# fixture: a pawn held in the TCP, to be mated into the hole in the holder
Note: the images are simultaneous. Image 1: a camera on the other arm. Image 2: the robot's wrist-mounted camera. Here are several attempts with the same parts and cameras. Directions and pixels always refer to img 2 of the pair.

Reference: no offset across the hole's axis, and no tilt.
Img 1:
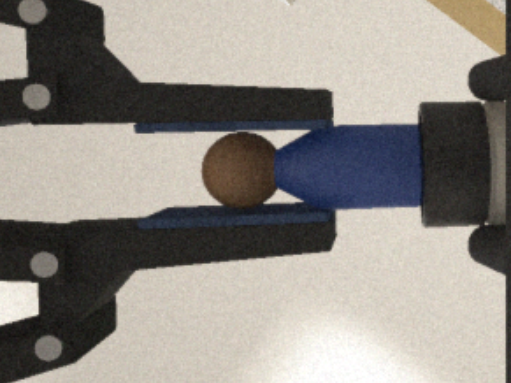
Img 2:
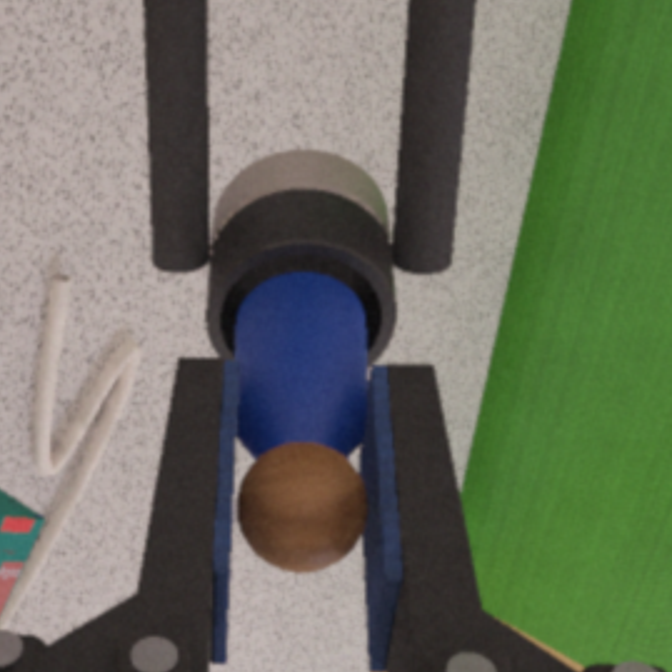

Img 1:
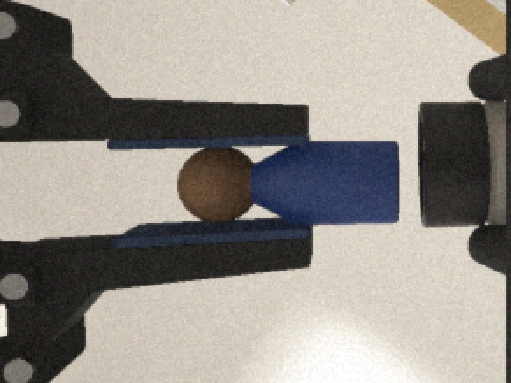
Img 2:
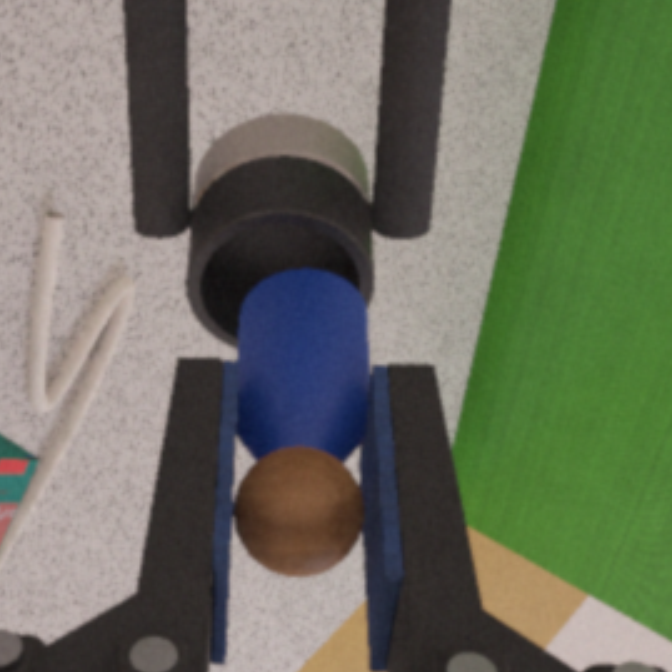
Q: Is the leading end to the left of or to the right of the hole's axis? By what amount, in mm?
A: 3.4 mm right
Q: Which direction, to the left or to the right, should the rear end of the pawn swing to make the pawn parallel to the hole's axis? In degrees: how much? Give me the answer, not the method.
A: 1 deg right
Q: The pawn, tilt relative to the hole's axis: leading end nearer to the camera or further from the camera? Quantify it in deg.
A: 1 deg further
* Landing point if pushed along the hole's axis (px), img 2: (303, 294)
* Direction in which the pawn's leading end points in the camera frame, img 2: [0.11, -0.75, 0.65]
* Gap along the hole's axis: 4.8 mm

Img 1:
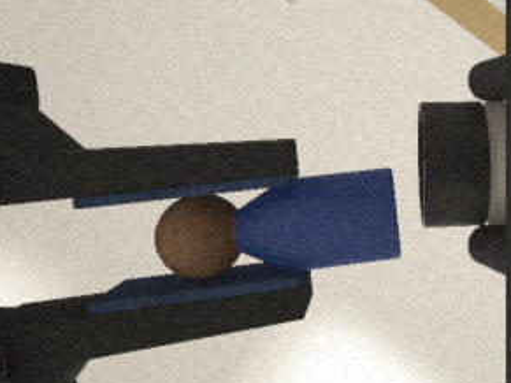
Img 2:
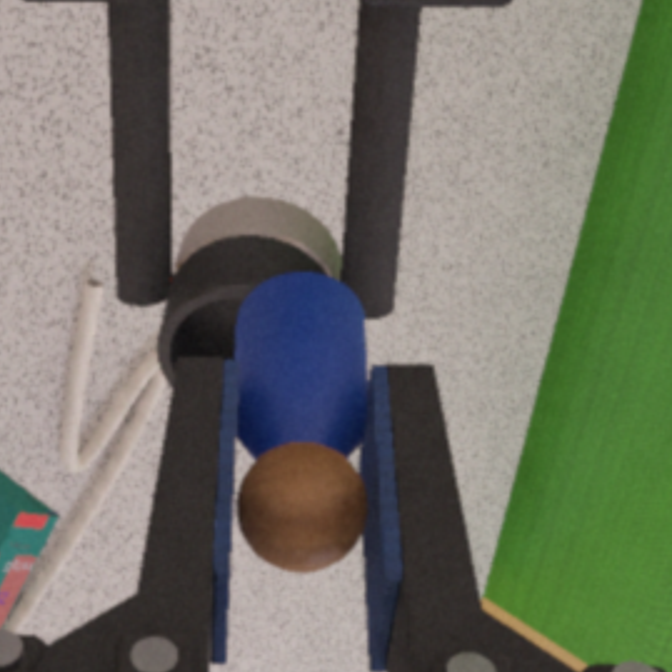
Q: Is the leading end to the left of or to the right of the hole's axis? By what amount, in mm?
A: 7.1 mm right
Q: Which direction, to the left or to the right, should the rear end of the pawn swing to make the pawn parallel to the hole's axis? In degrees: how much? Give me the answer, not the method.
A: 5 deg left
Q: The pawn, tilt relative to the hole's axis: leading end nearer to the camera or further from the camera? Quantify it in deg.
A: 1 deg further
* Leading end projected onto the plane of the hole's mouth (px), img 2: (303, 298)
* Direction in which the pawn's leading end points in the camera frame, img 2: [0.09, -0.72, 0.69]
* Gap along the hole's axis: 5.4 mm

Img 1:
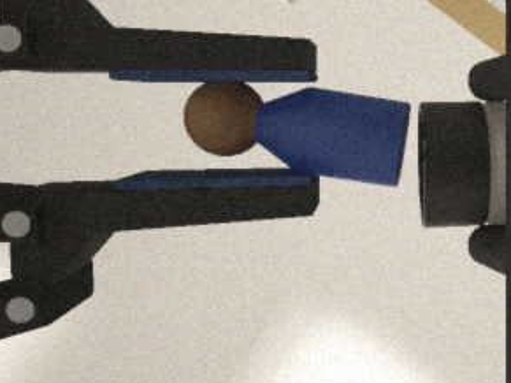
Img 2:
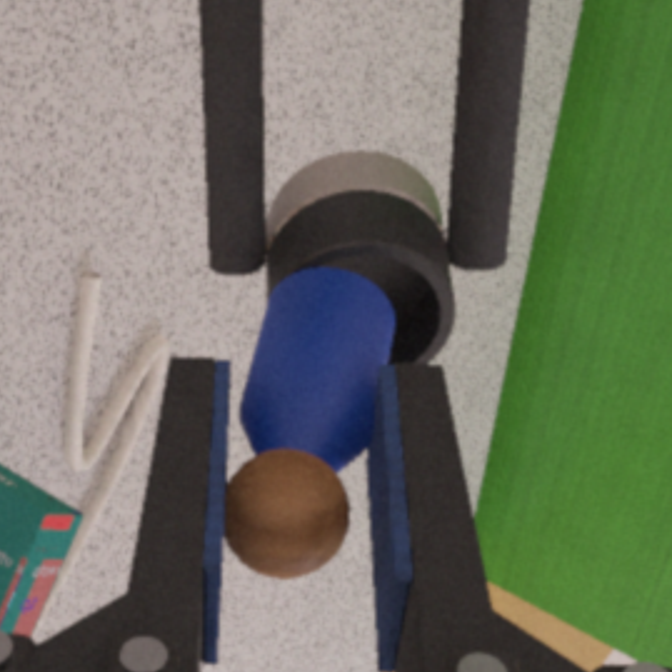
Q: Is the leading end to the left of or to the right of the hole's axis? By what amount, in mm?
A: 3.9 mm left
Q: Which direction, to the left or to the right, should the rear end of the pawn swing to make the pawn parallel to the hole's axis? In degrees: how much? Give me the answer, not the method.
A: 11 deg right
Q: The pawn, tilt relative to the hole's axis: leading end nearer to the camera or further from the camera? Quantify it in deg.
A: 3 deg nearer
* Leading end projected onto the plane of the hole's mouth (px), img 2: (329, 299)
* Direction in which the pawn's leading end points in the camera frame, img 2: [0.25, -0.76, 0.60]
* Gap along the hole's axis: 3.4 mm
